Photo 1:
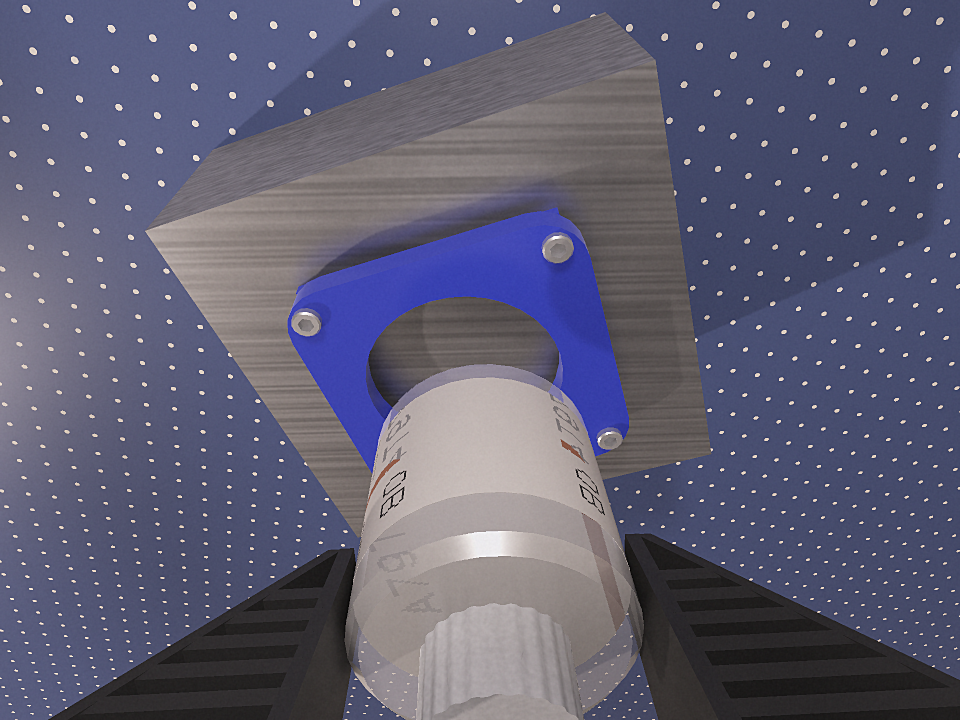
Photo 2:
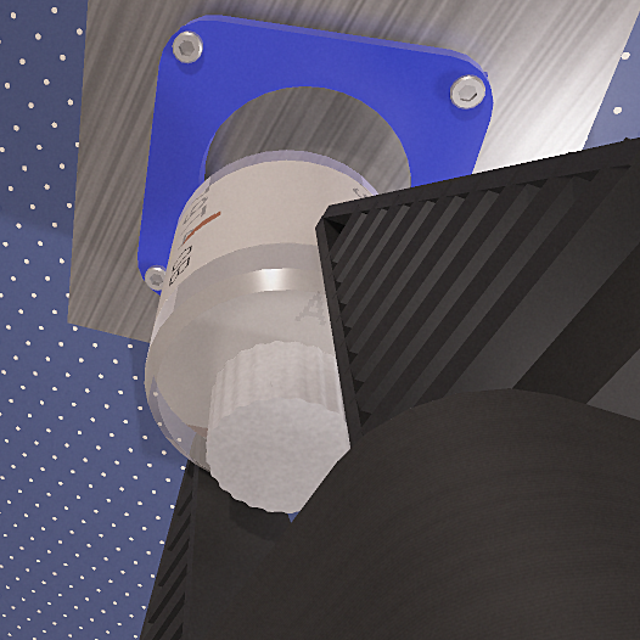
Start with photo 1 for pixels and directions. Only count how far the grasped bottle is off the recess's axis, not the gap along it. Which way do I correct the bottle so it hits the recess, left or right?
left
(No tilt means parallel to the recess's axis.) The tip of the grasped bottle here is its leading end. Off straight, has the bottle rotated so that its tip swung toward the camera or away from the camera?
Away from the camera
